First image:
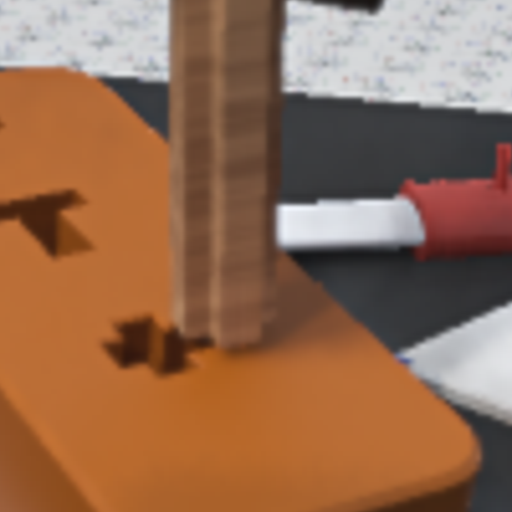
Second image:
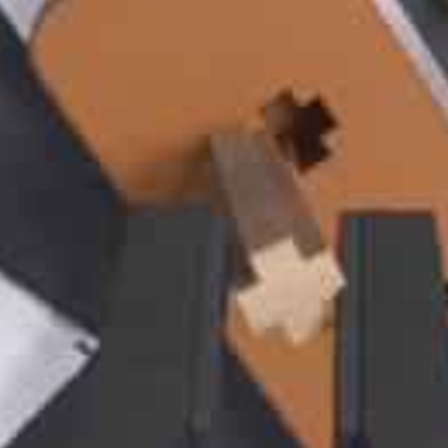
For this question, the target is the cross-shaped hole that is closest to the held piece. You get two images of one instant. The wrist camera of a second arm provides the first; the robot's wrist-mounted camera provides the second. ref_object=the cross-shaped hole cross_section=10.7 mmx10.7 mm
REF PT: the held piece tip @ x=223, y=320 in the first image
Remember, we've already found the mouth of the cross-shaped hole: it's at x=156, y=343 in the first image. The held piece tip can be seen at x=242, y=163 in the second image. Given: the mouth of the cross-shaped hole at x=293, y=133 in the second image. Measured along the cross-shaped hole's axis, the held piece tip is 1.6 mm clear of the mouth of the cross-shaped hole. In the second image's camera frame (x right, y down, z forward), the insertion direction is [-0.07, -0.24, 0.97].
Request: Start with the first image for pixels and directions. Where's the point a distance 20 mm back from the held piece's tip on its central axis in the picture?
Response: x=225, y=158
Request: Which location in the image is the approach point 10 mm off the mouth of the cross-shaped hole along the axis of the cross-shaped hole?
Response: x=163, y=263
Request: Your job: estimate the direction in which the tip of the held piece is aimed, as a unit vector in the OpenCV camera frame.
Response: [-0.01, 0.78, 0.63]
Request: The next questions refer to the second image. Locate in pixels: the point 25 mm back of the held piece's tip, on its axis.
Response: x=261, y=215
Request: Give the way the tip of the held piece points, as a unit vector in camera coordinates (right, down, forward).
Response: [-0.15, -0.19, 0.97]
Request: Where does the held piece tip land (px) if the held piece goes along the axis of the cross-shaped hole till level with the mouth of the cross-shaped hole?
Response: x=242, y=159
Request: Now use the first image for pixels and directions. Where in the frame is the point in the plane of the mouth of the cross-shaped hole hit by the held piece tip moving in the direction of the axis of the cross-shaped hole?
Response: x=221, y=332
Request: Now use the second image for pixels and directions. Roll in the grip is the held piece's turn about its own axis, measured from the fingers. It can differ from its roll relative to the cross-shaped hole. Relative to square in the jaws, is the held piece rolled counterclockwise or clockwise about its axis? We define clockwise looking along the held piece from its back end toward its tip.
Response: counterclockwise
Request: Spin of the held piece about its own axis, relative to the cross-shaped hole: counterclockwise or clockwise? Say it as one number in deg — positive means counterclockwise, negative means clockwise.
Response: -9
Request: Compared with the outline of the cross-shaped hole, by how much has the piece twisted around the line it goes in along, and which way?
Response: Clockwise, 9°.
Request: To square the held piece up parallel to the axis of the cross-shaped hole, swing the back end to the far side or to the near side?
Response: far side
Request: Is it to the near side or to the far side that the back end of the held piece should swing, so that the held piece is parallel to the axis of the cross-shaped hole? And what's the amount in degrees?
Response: 2 degrees to the far side
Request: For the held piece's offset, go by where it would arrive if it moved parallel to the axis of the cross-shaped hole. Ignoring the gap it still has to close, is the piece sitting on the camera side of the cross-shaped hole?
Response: No
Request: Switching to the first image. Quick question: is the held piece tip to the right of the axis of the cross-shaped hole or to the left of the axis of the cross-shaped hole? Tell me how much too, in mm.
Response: 7 mm right
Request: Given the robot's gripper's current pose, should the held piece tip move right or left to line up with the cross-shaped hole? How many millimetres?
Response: 7 mm left
